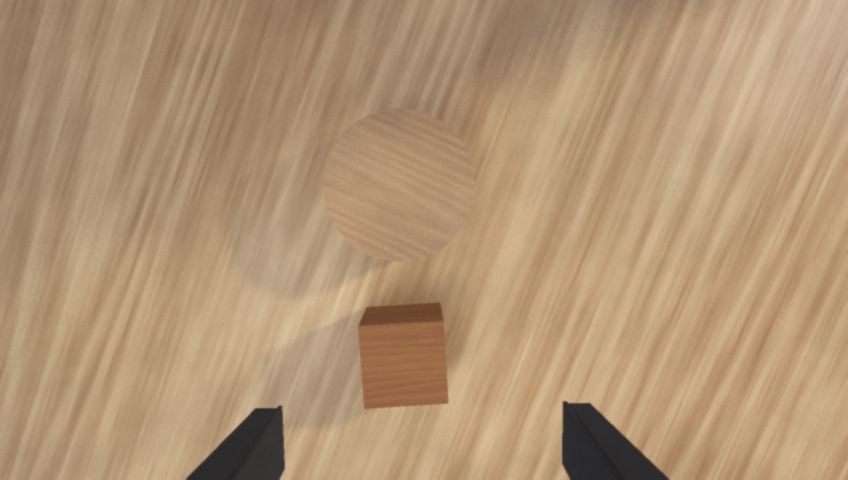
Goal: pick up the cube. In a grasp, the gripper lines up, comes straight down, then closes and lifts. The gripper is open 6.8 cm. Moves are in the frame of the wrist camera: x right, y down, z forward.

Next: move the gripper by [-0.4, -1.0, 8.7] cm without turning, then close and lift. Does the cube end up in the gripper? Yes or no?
Yes

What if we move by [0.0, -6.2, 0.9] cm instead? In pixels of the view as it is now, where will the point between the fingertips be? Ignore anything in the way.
[422, 185]

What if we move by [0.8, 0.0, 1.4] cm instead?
[452, 415]

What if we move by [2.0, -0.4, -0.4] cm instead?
[508, 425]
